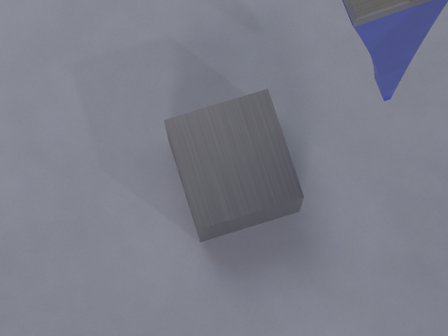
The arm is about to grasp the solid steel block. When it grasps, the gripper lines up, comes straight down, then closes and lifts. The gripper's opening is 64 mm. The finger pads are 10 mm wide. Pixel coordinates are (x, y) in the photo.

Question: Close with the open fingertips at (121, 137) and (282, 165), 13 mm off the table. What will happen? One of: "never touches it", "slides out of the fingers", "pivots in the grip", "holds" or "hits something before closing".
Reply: hits something before closing
